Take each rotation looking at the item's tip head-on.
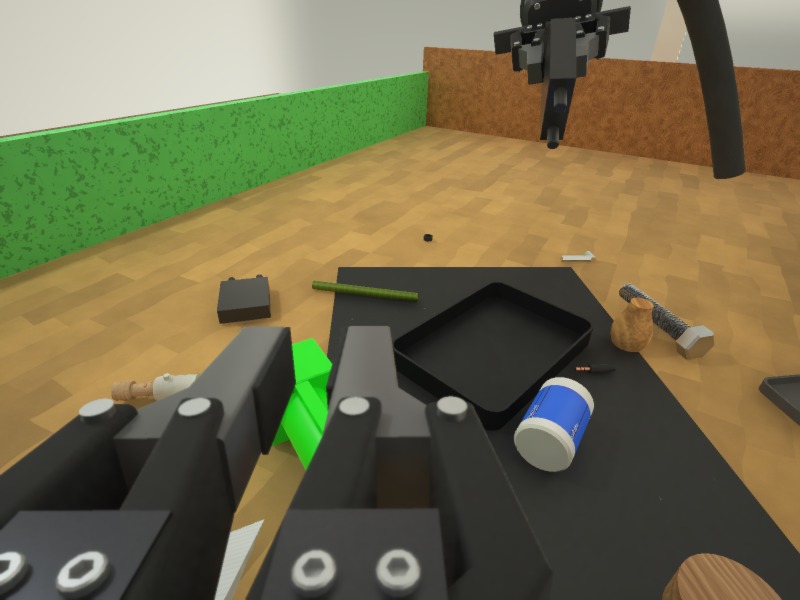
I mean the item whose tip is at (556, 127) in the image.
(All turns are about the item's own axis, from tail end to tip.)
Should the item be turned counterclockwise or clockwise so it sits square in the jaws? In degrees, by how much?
9° counterclockwise
